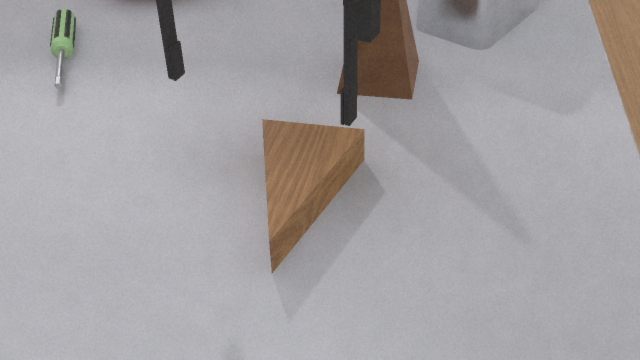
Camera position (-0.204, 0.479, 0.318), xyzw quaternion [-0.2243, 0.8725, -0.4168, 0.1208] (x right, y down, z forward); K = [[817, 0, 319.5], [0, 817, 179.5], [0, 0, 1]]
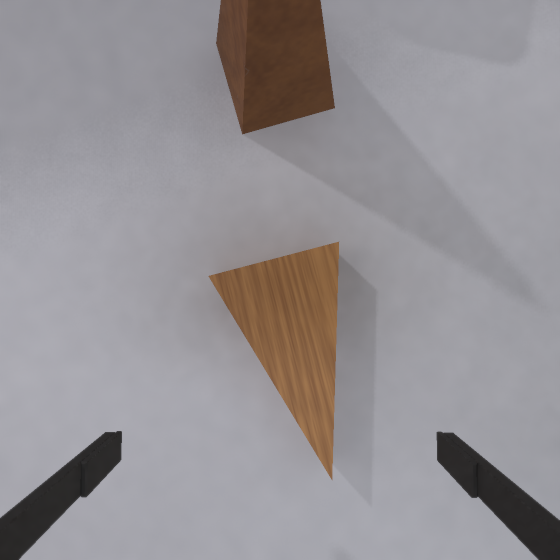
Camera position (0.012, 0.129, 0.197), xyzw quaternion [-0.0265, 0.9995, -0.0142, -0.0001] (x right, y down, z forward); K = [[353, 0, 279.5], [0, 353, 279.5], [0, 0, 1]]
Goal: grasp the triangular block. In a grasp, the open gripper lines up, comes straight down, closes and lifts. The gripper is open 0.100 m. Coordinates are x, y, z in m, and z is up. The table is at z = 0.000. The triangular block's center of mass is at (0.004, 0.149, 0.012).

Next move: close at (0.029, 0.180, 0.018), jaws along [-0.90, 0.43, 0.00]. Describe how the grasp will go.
A finger hits the triangular block on the way in.
